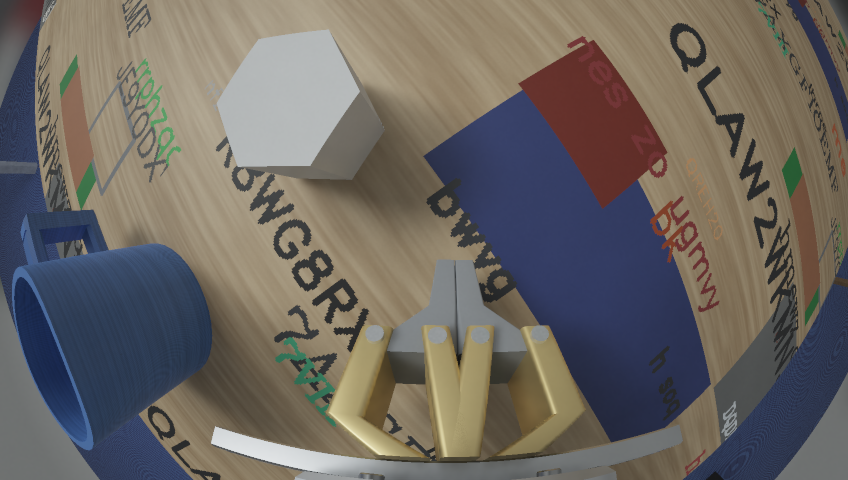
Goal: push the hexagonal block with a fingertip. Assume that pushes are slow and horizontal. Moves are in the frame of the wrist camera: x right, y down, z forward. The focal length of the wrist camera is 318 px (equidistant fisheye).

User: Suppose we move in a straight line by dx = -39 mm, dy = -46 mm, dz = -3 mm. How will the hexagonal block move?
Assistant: It slides along with almost no turn.

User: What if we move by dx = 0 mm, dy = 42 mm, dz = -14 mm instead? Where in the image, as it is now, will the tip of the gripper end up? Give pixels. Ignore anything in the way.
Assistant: (453, 420)

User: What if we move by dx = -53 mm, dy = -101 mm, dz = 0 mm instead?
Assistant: (314, 25)

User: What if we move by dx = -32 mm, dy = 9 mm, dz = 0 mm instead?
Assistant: (356, 309)

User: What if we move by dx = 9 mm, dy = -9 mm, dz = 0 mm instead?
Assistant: (479, 257)
